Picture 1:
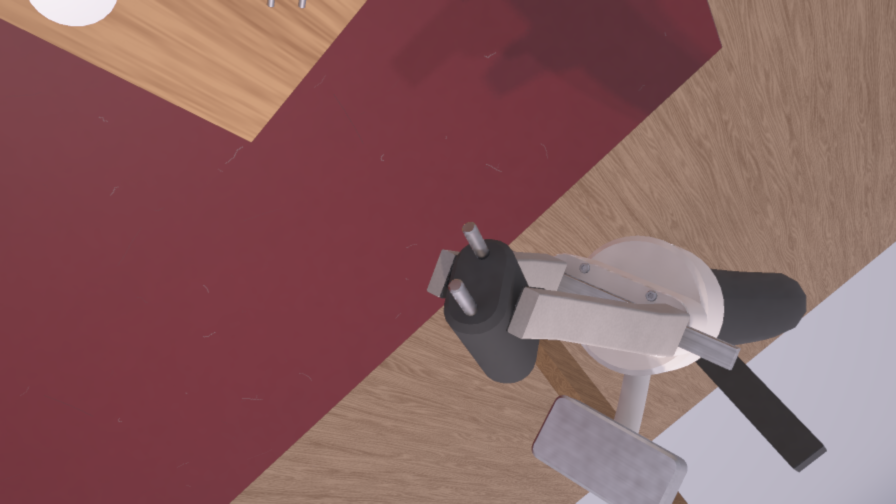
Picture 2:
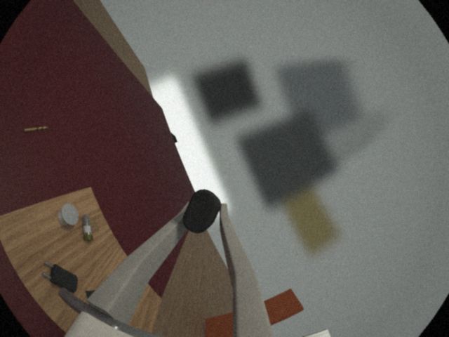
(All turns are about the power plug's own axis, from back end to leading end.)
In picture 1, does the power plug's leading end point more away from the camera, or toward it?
toward
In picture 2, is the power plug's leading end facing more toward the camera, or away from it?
away
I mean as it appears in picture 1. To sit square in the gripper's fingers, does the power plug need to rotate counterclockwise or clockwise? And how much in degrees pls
clockwise, 22°
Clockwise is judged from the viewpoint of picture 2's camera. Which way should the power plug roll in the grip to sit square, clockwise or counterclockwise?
counterclockwise
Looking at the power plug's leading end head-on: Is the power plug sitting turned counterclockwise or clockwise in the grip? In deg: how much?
counterclockwise, 22°
